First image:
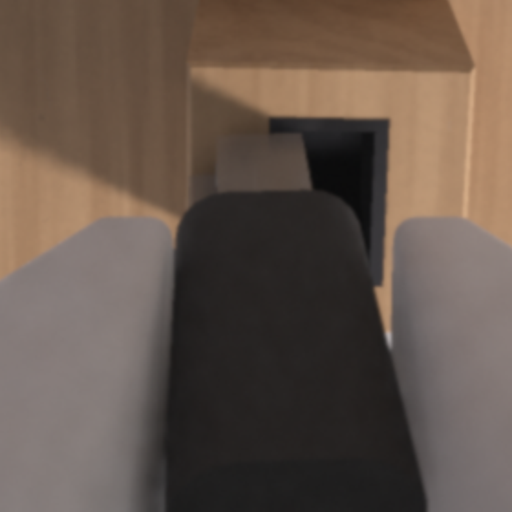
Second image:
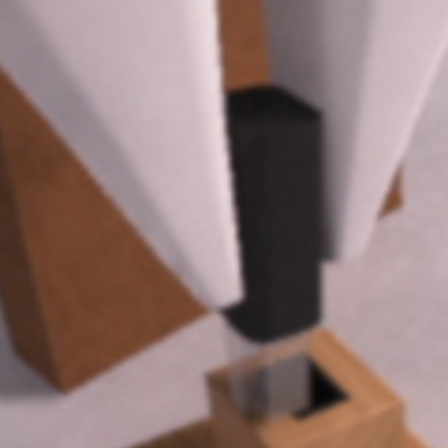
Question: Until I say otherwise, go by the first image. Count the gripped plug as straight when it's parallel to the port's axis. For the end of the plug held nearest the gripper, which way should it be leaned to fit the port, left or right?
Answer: left
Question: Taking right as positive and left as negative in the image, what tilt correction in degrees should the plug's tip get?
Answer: 3.2°
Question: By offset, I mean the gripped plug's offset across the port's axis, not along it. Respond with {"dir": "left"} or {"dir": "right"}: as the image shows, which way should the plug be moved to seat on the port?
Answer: {"dir": "right"}
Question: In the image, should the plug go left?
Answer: No
